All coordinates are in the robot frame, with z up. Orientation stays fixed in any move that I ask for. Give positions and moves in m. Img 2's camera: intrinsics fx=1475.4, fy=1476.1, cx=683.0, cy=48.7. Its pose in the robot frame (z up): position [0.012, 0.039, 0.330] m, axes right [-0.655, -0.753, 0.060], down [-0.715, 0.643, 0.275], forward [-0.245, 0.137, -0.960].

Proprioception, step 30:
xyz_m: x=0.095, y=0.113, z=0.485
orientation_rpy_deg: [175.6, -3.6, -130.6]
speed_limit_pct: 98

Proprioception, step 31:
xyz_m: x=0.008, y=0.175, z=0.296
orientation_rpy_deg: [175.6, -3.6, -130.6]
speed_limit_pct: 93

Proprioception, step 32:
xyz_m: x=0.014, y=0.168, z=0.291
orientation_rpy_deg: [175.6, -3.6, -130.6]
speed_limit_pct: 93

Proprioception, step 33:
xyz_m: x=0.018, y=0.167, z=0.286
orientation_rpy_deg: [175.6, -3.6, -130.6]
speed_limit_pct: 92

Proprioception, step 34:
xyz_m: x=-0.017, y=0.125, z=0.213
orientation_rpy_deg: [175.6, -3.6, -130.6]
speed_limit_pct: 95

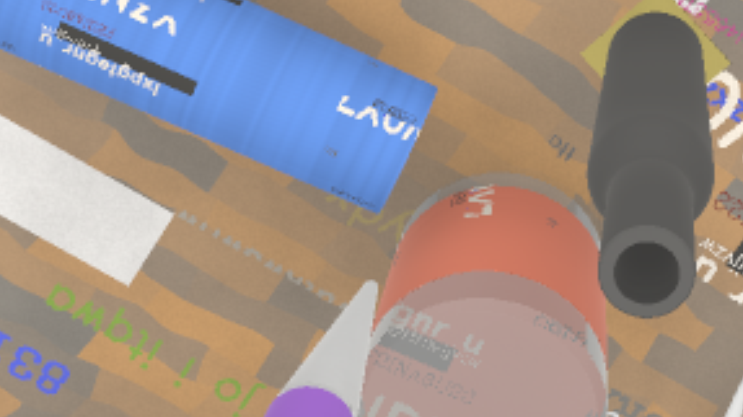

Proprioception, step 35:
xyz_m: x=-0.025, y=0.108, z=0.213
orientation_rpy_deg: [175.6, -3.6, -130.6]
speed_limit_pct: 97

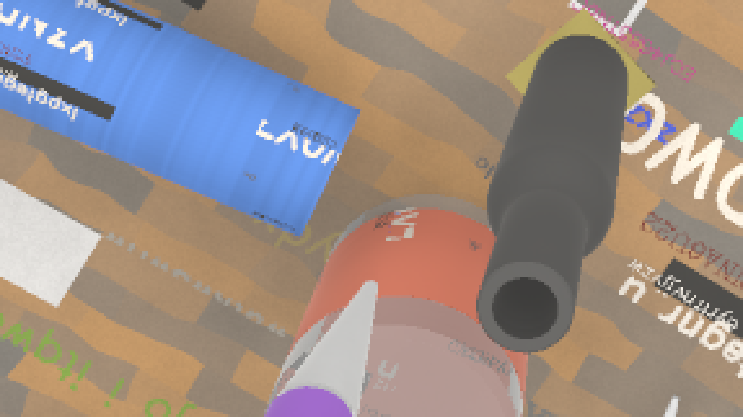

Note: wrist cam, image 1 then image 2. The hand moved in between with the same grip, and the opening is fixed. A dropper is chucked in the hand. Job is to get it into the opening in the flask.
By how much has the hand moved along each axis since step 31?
x=-0.033, y=-0.067, z=-0.083
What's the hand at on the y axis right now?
0.108
